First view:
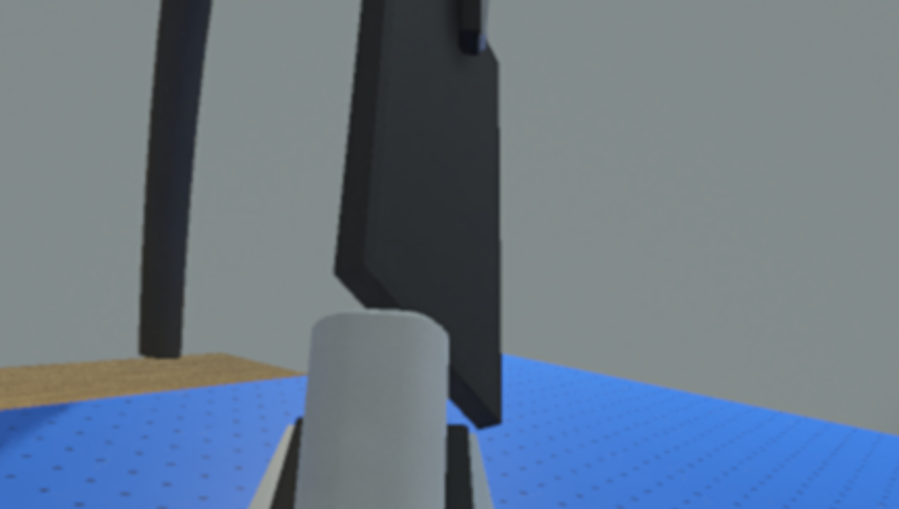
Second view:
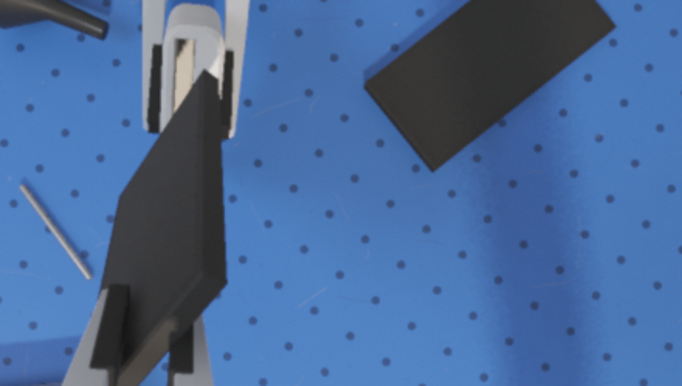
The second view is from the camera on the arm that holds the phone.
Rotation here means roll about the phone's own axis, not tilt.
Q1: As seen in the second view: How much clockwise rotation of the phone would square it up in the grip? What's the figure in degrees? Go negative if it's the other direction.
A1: -30
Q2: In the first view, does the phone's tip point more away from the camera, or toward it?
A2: Toward
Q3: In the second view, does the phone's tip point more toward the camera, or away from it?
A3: Away
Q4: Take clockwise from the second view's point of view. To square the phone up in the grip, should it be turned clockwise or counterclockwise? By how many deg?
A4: 30° counterclockwise
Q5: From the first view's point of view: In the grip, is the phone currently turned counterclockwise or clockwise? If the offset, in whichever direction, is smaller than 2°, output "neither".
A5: Counterclockwise
